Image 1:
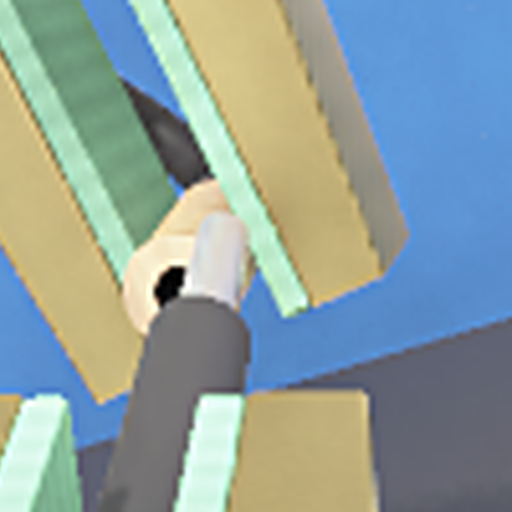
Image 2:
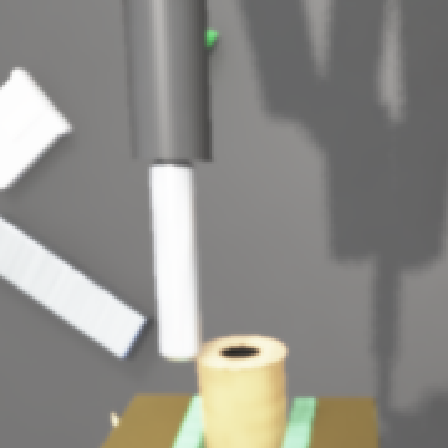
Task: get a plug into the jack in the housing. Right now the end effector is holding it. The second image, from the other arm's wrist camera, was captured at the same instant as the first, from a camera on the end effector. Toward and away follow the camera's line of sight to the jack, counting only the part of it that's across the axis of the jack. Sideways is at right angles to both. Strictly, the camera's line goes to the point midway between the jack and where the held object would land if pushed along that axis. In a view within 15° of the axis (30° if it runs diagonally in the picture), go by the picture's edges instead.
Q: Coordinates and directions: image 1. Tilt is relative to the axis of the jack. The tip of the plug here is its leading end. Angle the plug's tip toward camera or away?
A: away

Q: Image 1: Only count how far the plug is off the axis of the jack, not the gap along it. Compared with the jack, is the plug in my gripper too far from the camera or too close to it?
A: It's too close to the camera.

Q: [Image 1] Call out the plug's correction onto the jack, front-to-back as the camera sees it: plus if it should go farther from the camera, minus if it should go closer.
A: +5.9 mm

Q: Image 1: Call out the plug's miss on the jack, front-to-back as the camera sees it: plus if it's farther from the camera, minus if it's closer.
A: -5.9 mm

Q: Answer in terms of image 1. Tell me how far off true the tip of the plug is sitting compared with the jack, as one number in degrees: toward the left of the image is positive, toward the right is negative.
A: 7°
